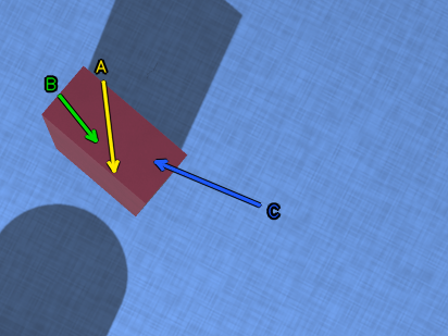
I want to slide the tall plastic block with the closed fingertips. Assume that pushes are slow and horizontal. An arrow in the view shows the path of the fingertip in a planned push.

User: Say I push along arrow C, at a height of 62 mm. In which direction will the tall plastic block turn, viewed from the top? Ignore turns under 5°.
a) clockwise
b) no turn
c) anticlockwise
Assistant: b
